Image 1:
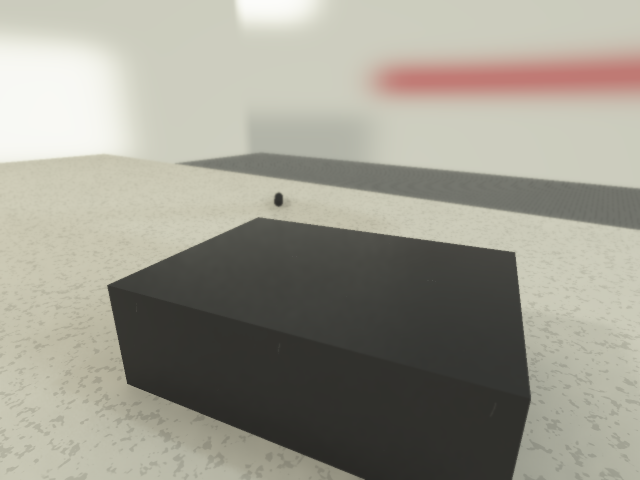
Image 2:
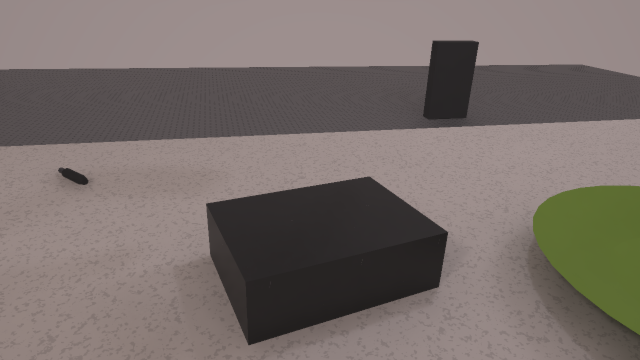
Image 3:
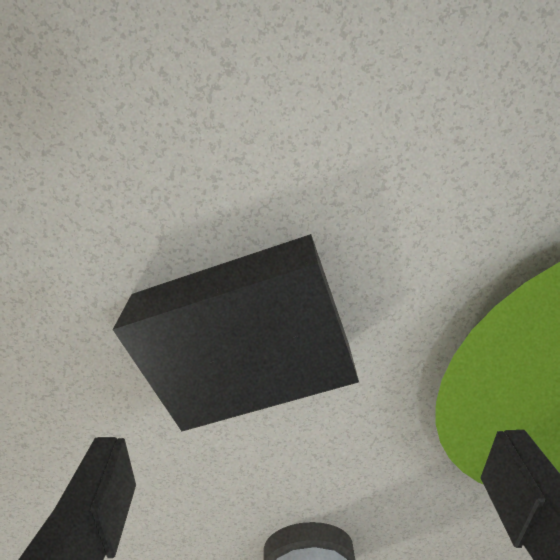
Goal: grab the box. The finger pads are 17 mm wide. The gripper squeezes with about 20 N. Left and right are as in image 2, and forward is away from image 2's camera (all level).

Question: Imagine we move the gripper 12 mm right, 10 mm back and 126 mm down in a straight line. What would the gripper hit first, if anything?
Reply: Nothing
